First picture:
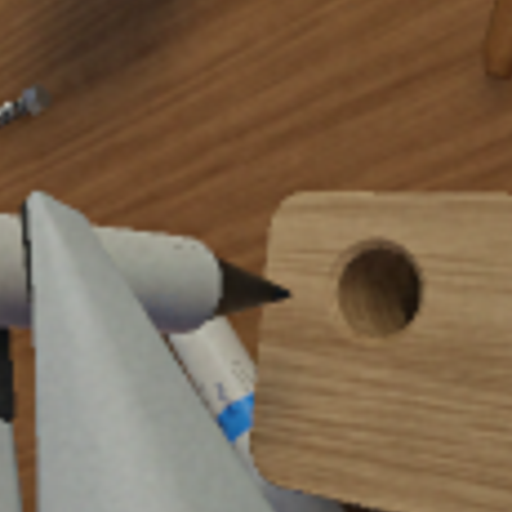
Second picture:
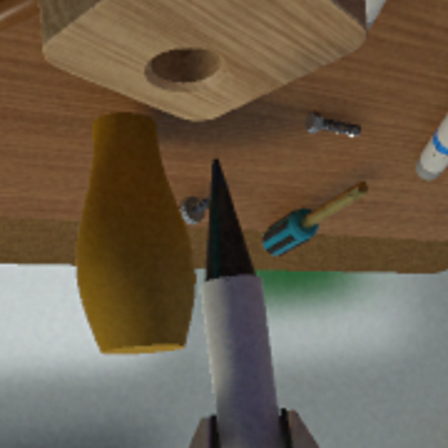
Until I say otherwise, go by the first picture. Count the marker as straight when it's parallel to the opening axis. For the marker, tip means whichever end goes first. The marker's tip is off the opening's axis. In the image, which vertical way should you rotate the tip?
Down
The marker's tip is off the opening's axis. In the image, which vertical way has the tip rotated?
Up
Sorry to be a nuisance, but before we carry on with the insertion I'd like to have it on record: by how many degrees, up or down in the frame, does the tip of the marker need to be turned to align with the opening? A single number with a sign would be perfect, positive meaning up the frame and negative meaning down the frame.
-1.9°
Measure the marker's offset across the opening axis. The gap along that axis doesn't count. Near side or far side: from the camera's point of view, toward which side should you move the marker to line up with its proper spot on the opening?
Near side
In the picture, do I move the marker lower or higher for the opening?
Move it higher in the picture.
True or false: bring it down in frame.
False
